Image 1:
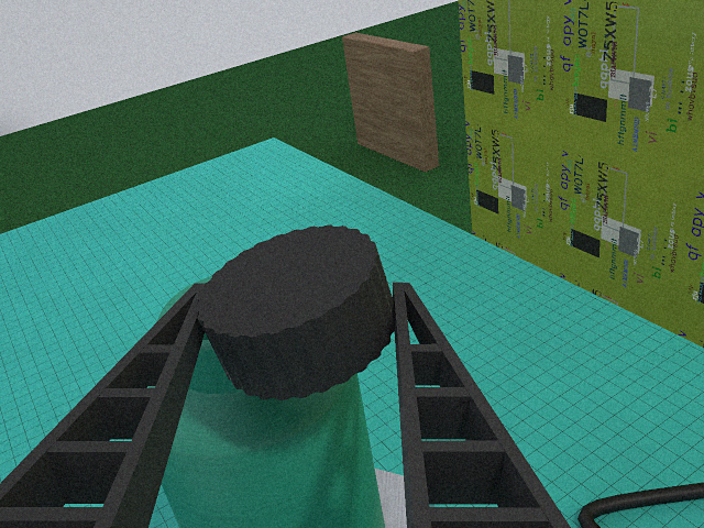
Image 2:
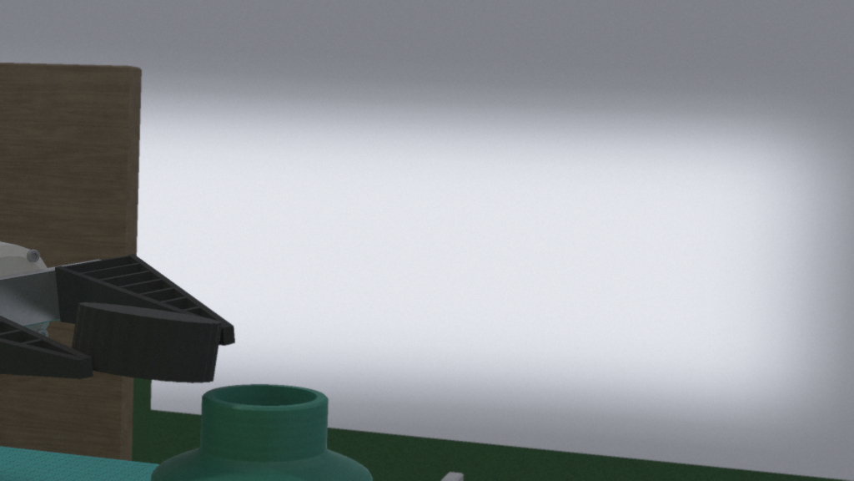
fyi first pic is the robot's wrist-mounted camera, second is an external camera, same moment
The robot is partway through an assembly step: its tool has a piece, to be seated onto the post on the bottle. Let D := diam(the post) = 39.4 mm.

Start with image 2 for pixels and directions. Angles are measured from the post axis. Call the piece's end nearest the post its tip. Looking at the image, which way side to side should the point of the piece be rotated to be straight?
Right
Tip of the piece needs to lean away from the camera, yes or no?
Yes
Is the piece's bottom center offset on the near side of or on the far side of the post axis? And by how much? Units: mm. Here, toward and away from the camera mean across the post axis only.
far side, 8.1 mm
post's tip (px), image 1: [223, 305]
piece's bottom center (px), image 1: [310, 335]
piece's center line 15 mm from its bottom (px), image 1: [290, 287]
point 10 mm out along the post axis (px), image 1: [215, 276]
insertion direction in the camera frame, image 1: [0.14, 0.85, 0.51]
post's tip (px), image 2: [265, 395]
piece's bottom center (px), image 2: [142, 371]
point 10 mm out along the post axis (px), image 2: [266, 363]
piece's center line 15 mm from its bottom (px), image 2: [149, 323]
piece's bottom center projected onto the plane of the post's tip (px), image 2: [141, 389]
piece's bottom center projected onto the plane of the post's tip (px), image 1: [314, 353]
